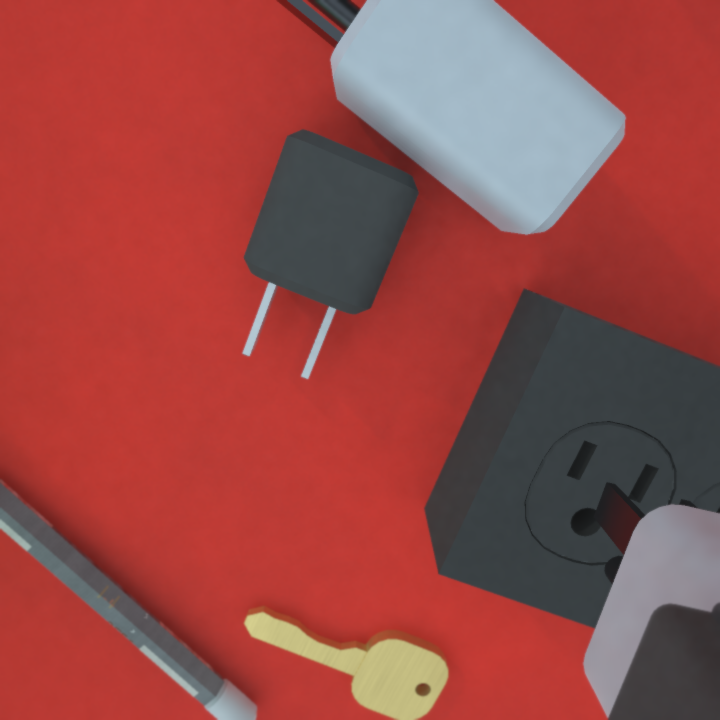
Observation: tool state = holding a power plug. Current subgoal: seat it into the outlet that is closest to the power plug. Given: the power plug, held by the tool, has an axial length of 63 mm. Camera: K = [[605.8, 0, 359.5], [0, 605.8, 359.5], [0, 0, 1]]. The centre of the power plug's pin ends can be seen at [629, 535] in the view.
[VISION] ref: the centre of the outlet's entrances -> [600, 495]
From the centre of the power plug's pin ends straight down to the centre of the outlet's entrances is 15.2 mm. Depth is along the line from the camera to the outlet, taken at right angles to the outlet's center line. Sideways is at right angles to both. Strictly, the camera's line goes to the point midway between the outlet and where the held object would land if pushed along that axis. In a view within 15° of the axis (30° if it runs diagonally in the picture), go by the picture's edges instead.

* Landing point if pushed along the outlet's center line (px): [594, 493]
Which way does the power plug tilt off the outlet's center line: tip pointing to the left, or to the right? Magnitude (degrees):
0°
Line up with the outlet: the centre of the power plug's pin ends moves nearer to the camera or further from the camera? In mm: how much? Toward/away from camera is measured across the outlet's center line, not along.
Further, 1.1 mm
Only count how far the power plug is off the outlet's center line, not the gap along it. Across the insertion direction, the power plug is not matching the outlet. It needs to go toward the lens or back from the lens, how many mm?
Back from the lens, 1.1 mm.
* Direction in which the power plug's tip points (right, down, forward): [-0.02, -0.24, 0.97]
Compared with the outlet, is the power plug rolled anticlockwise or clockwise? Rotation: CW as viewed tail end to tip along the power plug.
Anticlockwise
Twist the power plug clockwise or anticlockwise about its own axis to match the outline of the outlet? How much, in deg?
Clockwise, 7°
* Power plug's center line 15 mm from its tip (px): [677, 592]
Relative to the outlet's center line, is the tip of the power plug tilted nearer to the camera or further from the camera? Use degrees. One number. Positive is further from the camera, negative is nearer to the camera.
-1
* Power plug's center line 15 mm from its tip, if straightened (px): [676, 591]
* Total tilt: 1°
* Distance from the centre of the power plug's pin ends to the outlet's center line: 1.2 mm
